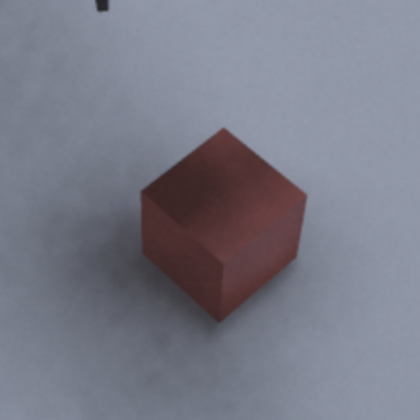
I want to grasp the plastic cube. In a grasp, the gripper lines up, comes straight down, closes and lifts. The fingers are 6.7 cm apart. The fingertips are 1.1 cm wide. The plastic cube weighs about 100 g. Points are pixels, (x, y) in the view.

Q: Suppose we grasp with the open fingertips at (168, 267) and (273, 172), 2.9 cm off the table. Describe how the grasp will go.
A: It's held firmly, and lifts cleanly.
